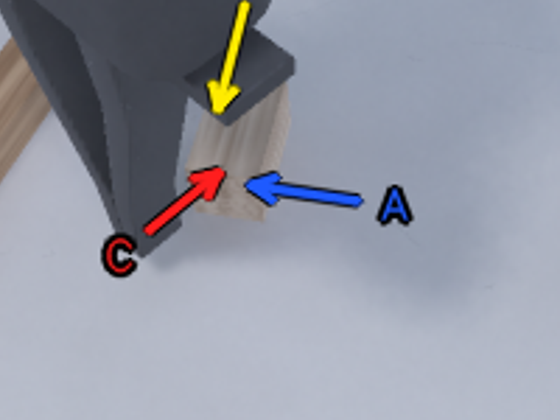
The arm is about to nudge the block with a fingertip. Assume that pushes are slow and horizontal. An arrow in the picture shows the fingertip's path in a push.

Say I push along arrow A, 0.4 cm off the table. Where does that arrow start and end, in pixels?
From (357, 201) to (251, 185)

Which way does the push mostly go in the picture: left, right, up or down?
left

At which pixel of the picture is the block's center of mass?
(240, 144)

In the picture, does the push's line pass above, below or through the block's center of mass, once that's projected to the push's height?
Below it

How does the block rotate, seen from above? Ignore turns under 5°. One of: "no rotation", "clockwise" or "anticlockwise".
clockwise
